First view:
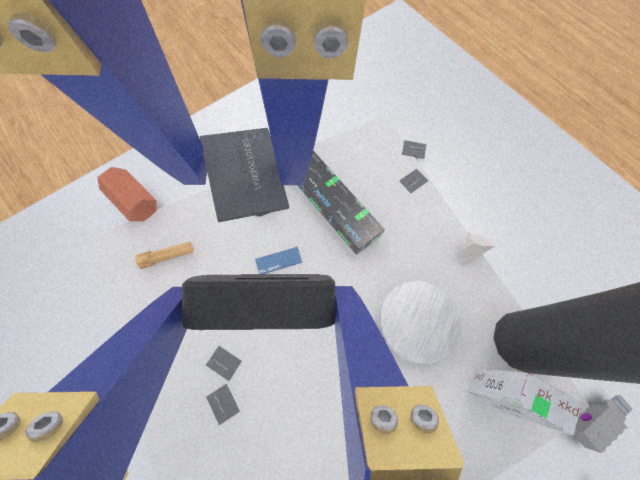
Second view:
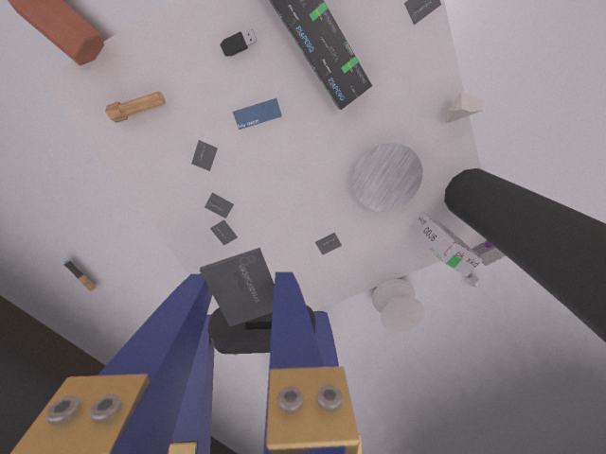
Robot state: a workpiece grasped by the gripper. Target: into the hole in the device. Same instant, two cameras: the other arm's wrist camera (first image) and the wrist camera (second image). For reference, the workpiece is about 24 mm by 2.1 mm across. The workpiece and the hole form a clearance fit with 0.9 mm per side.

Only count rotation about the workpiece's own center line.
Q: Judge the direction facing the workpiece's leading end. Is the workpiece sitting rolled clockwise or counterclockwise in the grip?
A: clockwise
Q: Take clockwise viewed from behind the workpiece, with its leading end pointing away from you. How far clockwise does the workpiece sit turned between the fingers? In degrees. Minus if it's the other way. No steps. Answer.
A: -9
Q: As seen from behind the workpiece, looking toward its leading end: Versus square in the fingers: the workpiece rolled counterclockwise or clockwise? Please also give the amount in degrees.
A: 9 degrees counterclockwise
